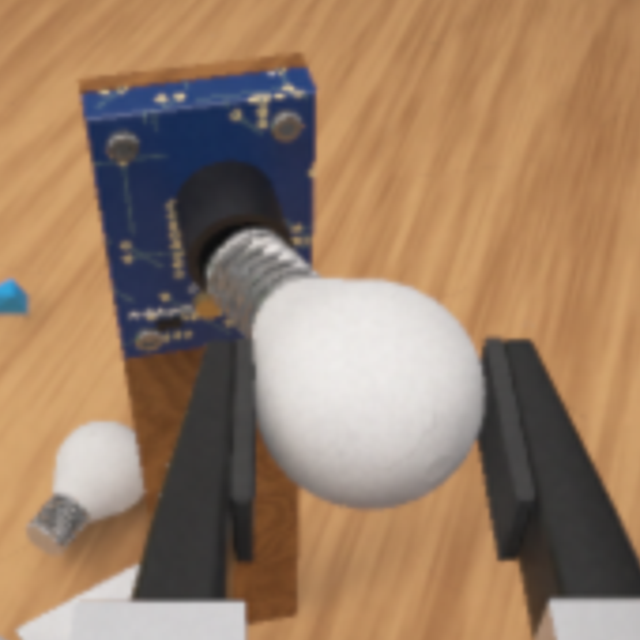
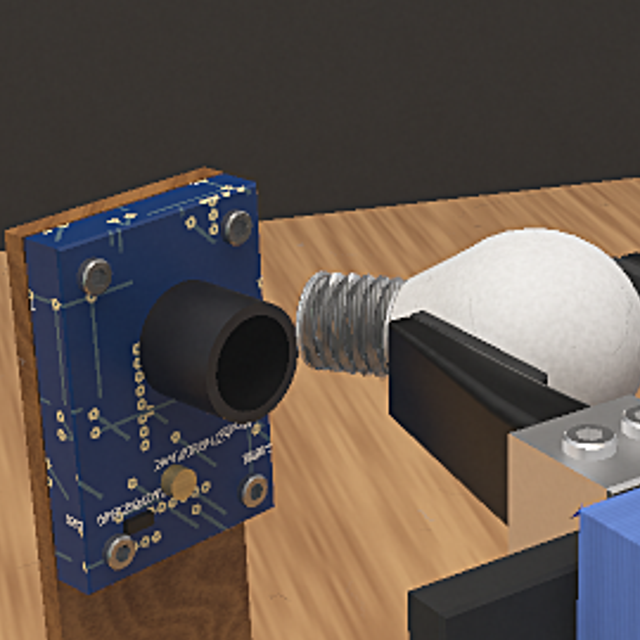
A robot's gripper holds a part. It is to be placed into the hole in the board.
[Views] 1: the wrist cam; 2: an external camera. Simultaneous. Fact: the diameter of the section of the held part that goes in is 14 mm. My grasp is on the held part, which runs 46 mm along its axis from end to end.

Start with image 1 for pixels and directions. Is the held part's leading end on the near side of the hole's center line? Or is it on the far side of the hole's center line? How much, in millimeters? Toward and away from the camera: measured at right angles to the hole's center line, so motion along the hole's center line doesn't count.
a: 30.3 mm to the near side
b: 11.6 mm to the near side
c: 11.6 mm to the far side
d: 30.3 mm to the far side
b
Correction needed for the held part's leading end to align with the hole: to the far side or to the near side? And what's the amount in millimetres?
11.6 mm to the far side
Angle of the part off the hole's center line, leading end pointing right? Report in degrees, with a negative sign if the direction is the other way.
-20
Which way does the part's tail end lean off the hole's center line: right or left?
Right
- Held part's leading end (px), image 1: (244, 267)
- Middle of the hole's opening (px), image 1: (240, 258)
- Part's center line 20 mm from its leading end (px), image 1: (319, 344)
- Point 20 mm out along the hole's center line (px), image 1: (264, 339)
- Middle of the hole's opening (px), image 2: (253, 363)
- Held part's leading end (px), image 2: (316, 319)
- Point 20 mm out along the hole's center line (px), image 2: (351, 399)
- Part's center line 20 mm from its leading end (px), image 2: (451, 333)
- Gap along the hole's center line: 15.8 mm
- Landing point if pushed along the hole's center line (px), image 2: (238, 294)
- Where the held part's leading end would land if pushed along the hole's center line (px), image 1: (225, 204)
